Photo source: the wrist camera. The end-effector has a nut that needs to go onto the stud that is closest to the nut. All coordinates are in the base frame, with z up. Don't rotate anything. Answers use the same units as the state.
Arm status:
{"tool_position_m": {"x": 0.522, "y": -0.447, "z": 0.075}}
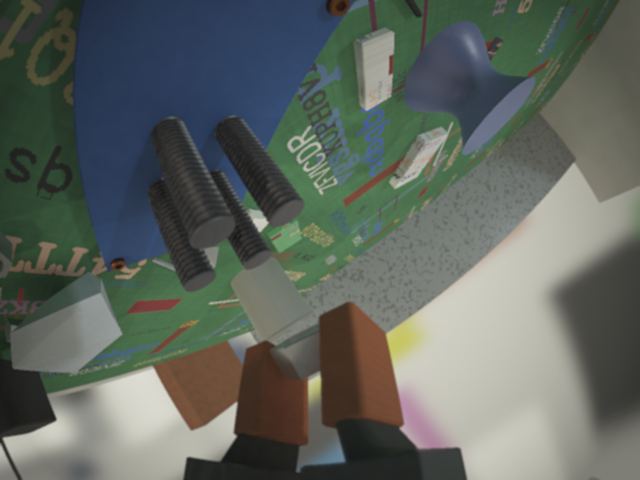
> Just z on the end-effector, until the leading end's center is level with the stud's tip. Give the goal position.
{"x": 0.522, "y": -0.447, "z": 0.051}
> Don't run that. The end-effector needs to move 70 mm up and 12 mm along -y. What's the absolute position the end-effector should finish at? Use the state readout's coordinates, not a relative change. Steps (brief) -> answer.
Now at {"x": 0.522, "y": -0.447, "z": 0.075}
Move by {"x": 0.000, "y": -0.012, "z": 0.070}
x: 0.522 + 0.000 = 0.522
y: -0.447 - 0.012 = -0.459
z: 0.075 + 0.070 = 0.145
=> {"x": 0.522, "y": -0.459, "z": 0.145}
